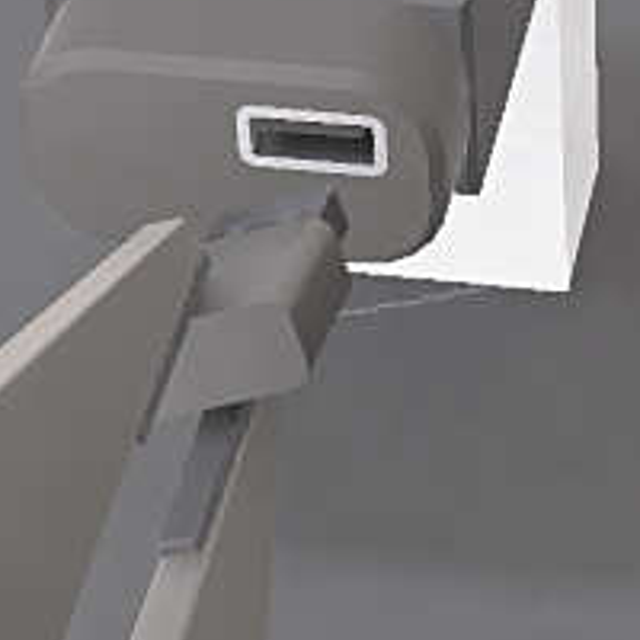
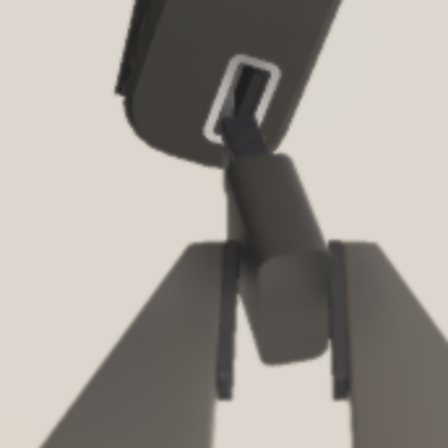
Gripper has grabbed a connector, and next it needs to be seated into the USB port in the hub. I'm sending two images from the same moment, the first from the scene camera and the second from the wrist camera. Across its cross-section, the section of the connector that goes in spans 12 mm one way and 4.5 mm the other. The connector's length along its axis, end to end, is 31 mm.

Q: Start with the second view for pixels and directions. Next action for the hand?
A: Tilt the connector's rear end 14° left and 4° to the near side, pivoting on its tip. Twist it 20° clockwise, as seen from its rear end. Then push it straight in.
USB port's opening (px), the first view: (311, 140)
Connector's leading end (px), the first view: (284, 220)
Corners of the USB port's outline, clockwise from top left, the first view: (248, 115), (373, 126), (375, 166), (251, 155)
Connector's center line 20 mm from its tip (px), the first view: (233, 310)
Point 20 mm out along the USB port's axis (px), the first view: (265, 271)
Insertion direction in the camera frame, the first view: [0.24, -0.56, 0.79]
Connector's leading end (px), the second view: (238, 151)
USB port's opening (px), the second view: (241, 102)
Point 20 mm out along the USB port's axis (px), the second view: (236, 183)
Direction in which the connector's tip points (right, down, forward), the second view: [-0.23, -0.53, 0.82]
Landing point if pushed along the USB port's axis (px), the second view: (241, 103)
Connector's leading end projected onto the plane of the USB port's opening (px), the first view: (312, 140)
